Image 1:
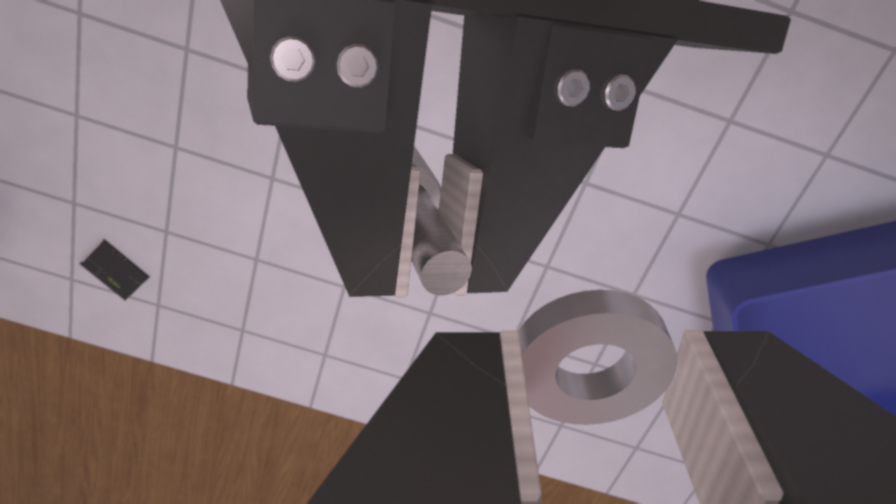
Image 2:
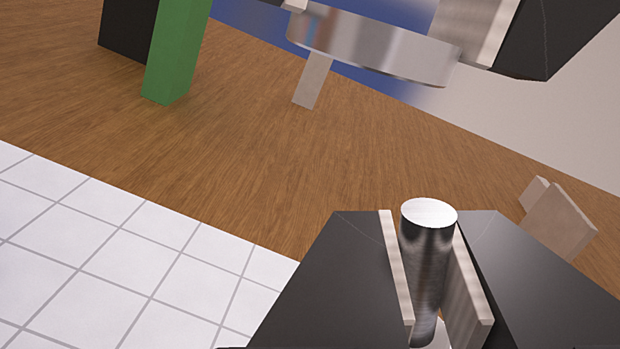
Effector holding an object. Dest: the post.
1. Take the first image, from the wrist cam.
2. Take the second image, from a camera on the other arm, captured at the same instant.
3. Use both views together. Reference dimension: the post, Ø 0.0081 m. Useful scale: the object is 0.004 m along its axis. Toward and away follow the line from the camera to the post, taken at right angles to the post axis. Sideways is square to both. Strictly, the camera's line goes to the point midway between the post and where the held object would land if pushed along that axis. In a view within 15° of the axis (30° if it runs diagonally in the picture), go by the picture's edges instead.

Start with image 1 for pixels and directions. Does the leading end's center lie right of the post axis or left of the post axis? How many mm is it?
Right, 11.0 mm
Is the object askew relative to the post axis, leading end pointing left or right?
Right
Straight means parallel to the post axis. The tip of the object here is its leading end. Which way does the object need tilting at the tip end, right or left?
Left
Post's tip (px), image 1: (446, 273)
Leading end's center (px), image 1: (588, 347)
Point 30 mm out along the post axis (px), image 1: (525, 418)
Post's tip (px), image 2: (428, 211)
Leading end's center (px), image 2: (365, 62)
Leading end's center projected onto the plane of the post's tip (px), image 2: (355, 226)
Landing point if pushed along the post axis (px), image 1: (517, 253)
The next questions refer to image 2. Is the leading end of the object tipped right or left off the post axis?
Left
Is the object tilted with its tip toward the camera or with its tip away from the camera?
It's tilted 10° with its tip toward the camera.
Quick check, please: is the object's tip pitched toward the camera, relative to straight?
Yes
